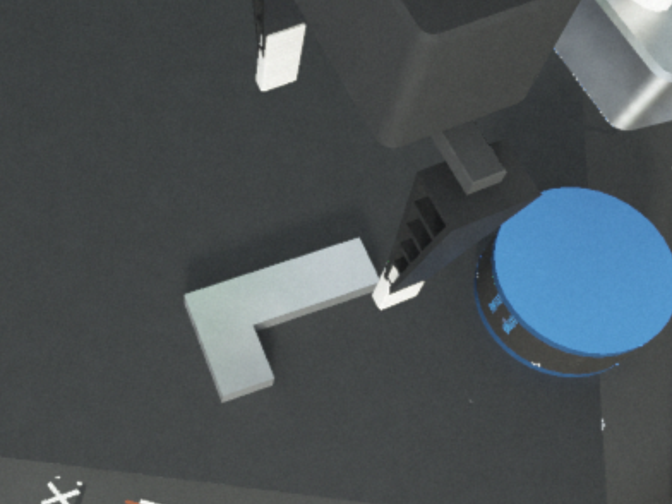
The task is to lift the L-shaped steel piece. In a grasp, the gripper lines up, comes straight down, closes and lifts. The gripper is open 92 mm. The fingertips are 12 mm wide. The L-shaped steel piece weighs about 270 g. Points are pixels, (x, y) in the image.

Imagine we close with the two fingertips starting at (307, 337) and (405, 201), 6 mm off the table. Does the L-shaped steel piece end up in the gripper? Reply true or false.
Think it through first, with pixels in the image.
Way in: clear.
The fingers overlap it by 5 mm from their tips.
They meet a corner or a slope.
That's too steep for friction to hold.
Answer: false
